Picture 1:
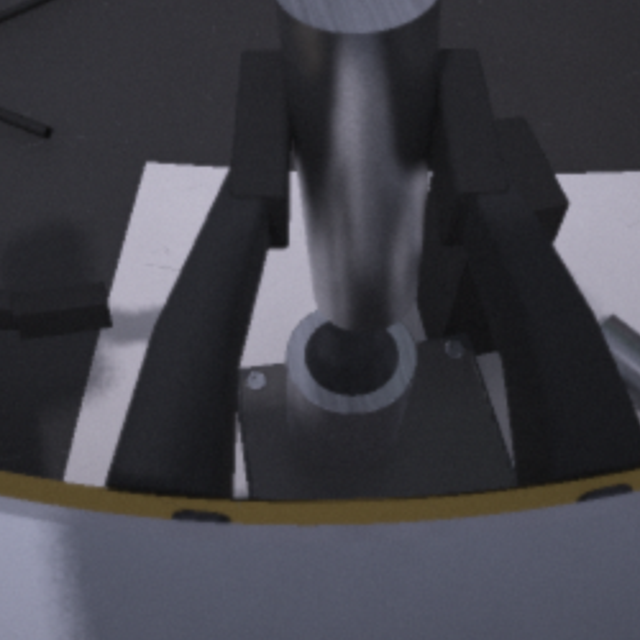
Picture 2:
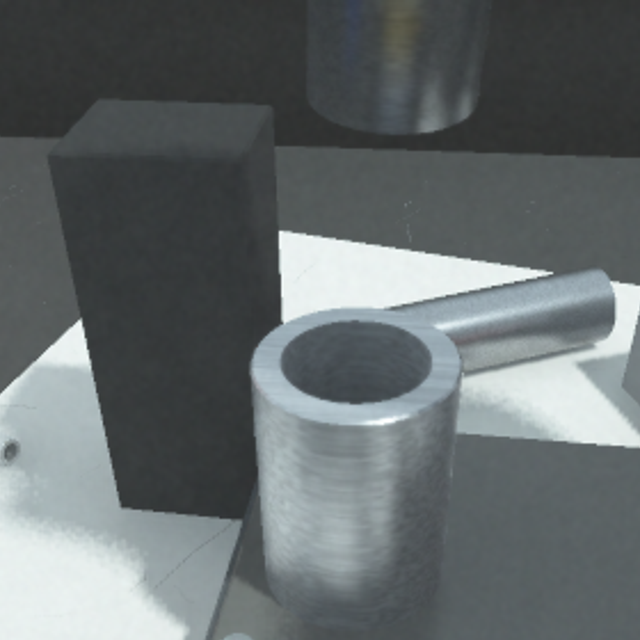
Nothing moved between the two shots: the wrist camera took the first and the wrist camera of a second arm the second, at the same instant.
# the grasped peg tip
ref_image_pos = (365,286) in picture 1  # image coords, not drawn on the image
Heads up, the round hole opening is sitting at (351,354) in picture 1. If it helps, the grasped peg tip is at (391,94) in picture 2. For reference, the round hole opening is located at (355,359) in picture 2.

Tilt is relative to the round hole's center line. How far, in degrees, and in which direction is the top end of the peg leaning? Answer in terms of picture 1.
4° to the left
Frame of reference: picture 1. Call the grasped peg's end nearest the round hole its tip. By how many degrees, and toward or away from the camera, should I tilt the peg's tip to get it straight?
4 degrees, toward the camera.
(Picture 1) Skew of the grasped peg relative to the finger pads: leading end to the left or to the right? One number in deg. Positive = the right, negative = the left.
4
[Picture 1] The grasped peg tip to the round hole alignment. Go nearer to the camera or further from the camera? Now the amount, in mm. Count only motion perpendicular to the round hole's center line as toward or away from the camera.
4.0 mm further
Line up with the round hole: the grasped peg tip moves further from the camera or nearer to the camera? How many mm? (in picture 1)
4.0 mm further
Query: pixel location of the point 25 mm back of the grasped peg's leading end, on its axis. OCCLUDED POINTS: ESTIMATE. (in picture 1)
(364,220)
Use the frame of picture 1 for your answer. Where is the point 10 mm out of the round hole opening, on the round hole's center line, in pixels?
(354,336)
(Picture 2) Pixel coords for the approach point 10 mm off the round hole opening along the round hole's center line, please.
(356,302)
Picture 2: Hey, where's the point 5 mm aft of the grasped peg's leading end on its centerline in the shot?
(394,53)
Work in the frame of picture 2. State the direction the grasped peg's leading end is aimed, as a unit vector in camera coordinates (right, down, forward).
[-0.01, 0.66, 0.75]
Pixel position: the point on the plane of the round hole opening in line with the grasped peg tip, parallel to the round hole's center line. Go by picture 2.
(382,362)
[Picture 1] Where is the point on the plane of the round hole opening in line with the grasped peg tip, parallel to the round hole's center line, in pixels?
(354,369)
